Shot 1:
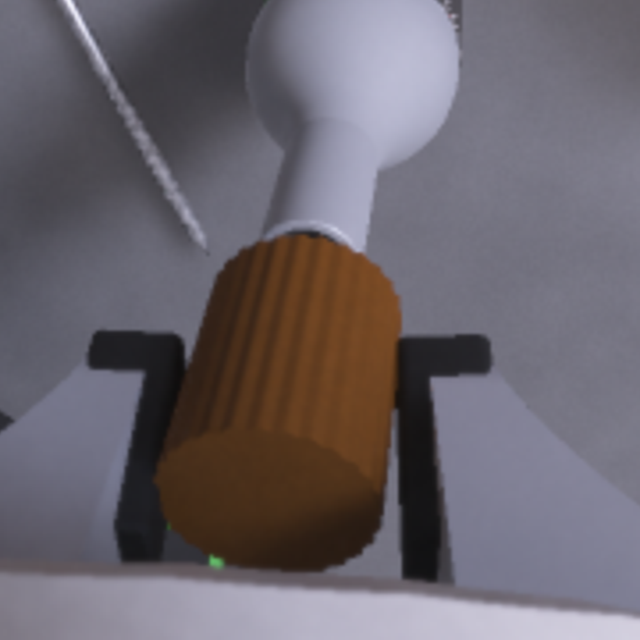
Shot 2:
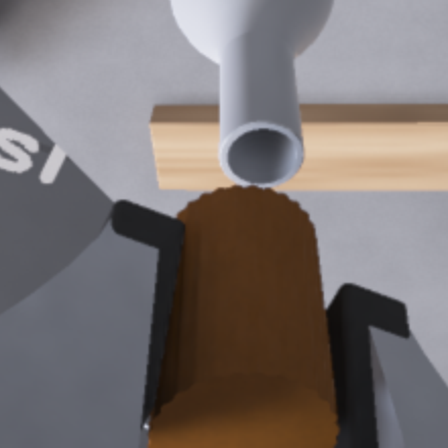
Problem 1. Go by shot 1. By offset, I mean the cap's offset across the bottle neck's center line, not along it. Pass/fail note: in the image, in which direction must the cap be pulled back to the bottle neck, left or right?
Left
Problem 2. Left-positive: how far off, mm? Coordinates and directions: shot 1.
-0.7 mm
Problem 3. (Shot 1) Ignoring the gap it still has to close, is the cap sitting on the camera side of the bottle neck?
Yes
